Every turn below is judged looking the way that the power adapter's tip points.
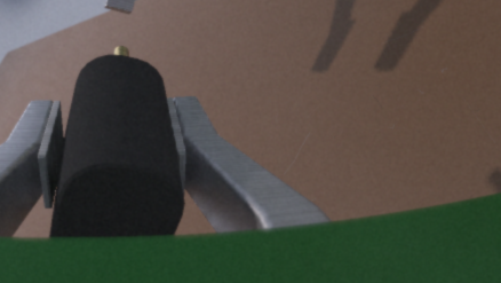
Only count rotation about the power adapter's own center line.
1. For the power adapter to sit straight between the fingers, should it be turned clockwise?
no
